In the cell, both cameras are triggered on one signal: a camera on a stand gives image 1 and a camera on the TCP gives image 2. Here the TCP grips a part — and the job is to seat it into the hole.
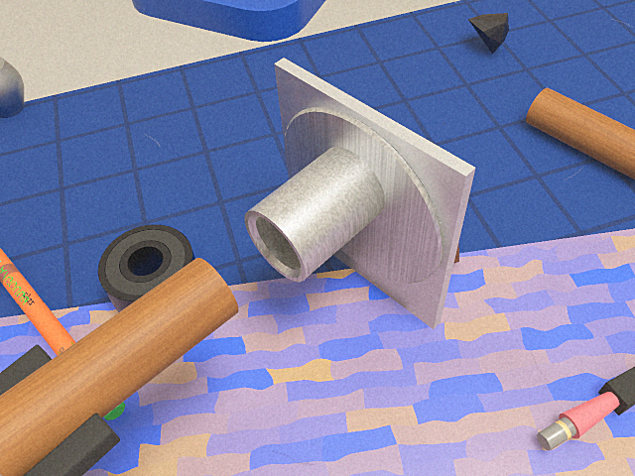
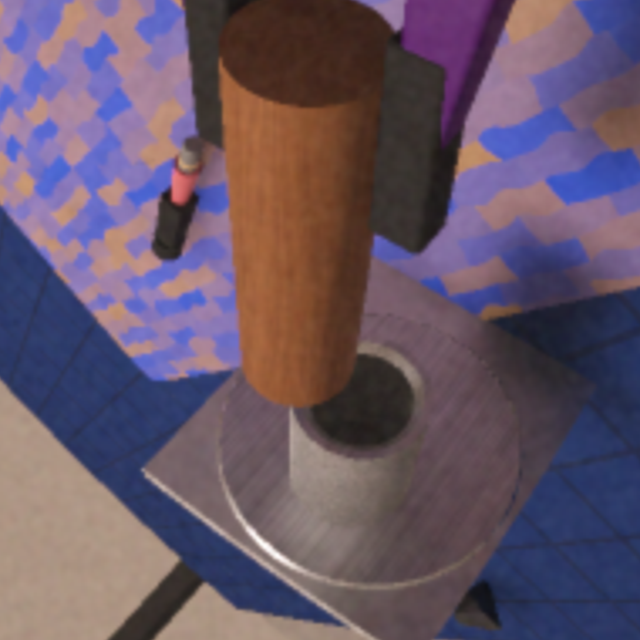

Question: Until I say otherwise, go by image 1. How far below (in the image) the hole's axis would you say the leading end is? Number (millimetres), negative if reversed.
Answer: -2.0
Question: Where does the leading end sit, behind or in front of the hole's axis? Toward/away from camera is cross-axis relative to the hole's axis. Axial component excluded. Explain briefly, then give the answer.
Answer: Image 1: leading end at (216, 285), hole at (274, 246)
Image 2: leading end at (298, 355), hole at (362, 394)
Let g be the gap along the axis, d the offset away from image 1's camera, and s the offset downward in image 1
s ≈ -2.0 mm
In image 1 it looks 21.6 mm out along the axis: 0.94 g + 0.35 d = 21.6
In image 2 it looks -12.9 mm across the axis (right is positive): 0.86 d - 0.51 s = -12.9
Solving: g = 29.0 mm, d = -16.2 mm
=> in front
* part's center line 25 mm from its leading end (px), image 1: (150, 335)
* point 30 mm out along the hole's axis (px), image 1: (209, 299)
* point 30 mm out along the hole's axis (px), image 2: (373, 318)
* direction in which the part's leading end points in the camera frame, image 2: [-0.02, 0.60, 0.80]
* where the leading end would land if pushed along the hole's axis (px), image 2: (296, 425)
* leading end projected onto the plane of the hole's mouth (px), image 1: (283, 231)
